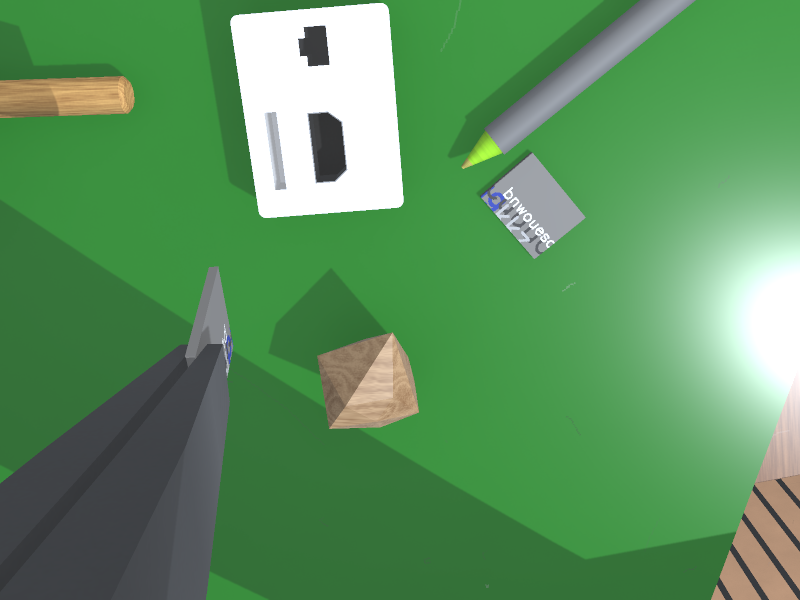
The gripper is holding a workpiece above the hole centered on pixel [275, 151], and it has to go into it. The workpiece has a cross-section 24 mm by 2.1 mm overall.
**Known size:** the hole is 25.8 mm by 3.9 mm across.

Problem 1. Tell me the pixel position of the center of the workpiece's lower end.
[221, 307]
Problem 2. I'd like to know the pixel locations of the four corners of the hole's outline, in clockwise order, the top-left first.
[264, 112], [276, 111], [286, 189], [275, 190]
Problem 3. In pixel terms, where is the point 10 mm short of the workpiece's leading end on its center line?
[215, 333]
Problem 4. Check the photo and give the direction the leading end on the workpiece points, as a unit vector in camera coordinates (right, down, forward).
[-0.06, -0.59, 0.80]
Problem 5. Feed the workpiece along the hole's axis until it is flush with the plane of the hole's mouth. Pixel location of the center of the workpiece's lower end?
[273, 221]
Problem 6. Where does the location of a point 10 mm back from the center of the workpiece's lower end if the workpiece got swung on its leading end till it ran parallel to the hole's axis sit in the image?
[212, 323]
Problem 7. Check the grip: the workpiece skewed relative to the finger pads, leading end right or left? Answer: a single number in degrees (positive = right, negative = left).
-3
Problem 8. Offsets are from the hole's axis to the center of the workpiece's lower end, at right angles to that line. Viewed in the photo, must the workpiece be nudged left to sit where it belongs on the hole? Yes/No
No
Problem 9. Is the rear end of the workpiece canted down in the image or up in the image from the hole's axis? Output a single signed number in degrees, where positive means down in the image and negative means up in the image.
+16
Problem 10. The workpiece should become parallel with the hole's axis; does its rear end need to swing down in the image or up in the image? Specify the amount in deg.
16° up
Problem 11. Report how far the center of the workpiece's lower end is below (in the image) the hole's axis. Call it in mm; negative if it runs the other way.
+24.1
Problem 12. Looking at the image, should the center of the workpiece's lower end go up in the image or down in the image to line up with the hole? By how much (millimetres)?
24.1 mm up
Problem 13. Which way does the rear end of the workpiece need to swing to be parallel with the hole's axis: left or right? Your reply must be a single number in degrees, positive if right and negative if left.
-3
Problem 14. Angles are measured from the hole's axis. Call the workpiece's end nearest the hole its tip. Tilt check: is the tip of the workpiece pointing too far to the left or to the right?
left
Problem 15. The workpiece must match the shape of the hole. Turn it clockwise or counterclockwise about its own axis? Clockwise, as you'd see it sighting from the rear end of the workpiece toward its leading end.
counterclockwise
